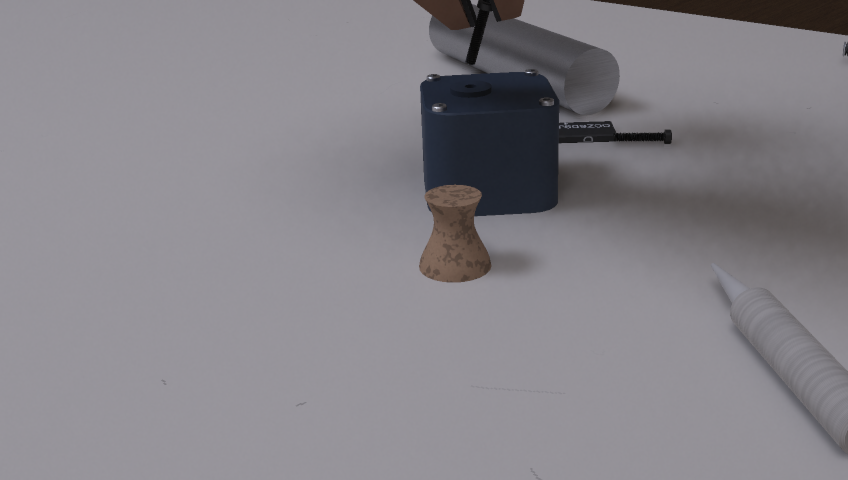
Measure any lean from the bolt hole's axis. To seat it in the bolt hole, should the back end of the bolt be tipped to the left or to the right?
left

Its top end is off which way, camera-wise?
Toward the camera.

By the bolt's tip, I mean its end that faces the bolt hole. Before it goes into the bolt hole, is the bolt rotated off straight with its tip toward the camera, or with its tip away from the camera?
It's rotated with its tip away from the camera.
